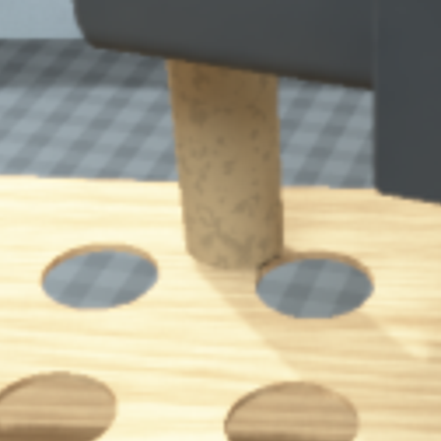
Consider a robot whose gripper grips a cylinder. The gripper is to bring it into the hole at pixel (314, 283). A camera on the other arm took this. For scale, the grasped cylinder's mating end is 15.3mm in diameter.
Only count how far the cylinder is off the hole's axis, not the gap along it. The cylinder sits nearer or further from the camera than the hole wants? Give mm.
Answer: Further, 9.7 mm.

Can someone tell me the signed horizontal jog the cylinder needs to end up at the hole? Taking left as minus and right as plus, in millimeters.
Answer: +11.9 mm

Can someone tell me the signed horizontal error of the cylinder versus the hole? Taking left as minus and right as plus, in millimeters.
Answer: -11.9 mm
